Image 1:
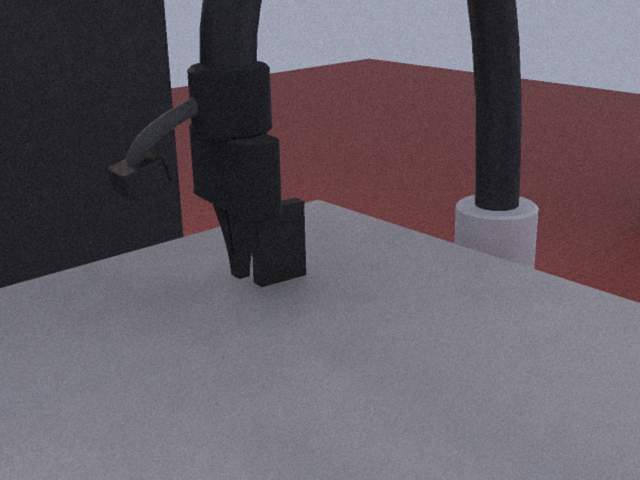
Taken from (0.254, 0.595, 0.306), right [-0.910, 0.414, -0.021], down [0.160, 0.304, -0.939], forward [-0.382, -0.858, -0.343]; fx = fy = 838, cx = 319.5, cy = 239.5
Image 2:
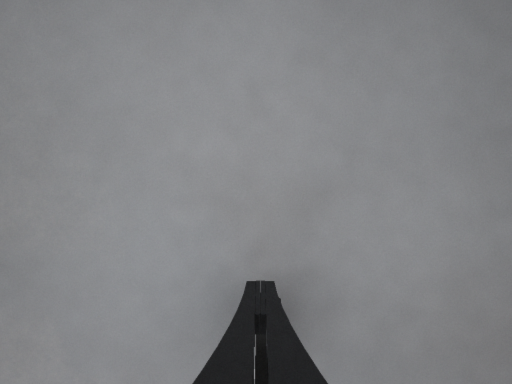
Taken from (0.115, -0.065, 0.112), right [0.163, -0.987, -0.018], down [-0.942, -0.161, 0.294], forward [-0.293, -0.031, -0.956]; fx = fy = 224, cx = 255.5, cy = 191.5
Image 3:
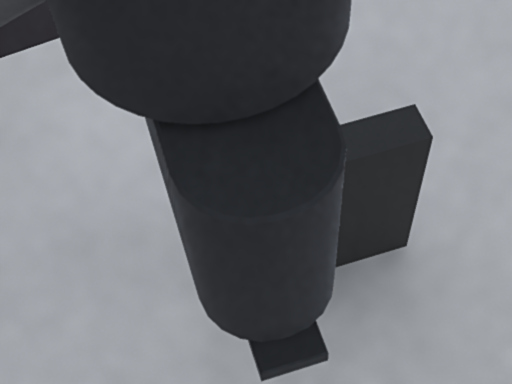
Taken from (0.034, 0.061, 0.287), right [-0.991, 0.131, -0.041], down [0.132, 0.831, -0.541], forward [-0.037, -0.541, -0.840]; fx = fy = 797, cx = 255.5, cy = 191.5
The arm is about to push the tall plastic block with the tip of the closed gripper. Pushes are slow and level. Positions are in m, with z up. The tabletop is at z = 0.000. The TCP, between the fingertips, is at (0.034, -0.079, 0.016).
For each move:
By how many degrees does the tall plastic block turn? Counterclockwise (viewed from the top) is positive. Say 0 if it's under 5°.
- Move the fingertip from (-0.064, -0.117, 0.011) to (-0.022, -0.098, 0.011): 0
